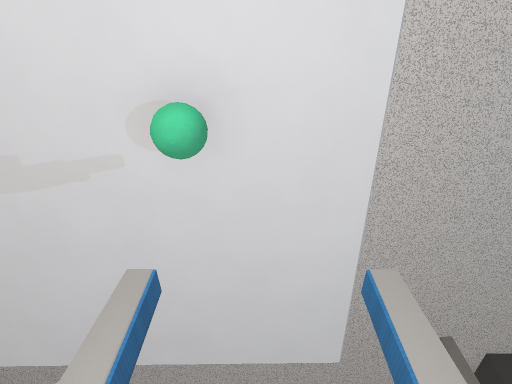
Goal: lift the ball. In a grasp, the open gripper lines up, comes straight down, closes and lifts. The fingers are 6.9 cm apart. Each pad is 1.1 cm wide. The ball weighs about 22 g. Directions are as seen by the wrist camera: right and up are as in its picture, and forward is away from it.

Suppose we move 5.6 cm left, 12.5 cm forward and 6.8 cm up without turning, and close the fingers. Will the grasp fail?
No

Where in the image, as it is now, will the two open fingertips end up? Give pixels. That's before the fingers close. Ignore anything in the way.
[139, 141] and [229, 141]

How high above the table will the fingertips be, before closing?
2.0 cm
